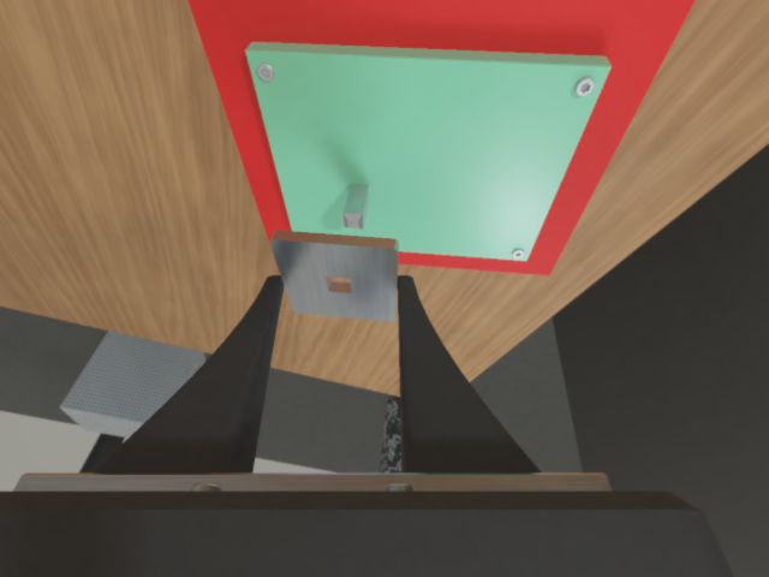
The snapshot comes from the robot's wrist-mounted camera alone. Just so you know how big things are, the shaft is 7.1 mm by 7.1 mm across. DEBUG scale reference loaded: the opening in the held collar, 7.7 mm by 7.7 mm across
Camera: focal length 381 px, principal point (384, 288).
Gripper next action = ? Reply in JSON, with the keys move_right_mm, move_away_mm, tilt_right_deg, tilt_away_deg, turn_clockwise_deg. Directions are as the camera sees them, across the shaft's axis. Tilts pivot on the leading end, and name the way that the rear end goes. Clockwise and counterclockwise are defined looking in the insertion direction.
{"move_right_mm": 0.0, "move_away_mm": 0.0, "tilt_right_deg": 0, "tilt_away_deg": 0, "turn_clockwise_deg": 0}
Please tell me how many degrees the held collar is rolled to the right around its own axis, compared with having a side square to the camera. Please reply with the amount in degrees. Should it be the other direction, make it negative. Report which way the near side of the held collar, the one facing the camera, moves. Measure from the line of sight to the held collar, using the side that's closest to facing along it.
-13
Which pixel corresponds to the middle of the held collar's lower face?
(341, 274)
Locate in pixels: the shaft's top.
(352, 224)
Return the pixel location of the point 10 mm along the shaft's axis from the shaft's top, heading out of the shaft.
(348, 243)
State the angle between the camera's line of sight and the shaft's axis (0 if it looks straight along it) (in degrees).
44
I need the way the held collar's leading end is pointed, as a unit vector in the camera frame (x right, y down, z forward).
[0.10, -0.78, 0.61]
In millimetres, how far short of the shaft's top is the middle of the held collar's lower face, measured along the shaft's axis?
24.4 mm
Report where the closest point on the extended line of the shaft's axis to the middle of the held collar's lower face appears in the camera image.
(341, 274)
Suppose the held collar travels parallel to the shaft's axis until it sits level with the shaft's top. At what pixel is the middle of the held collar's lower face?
(352, 224)
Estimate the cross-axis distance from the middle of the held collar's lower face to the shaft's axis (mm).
0.0
